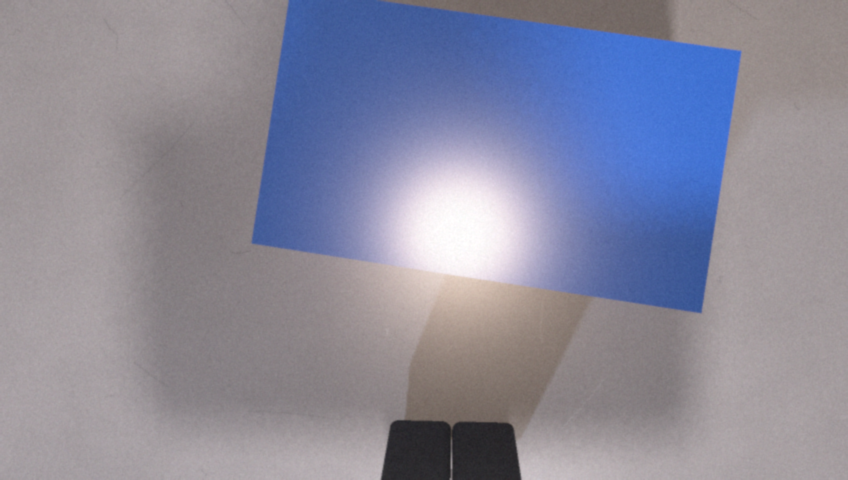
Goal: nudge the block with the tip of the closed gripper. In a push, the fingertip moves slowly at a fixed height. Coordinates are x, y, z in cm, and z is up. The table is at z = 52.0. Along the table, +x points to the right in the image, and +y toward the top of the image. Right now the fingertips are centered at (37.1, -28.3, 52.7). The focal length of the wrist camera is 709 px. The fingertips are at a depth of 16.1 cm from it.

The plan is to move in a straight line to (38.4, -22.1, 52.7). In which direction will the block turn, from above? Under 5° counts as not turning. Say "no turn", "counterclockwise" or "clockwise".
counterclockwise

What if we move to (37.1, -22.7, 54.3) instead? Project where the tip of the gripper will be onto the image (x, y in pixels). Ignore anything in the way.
(451, 196)
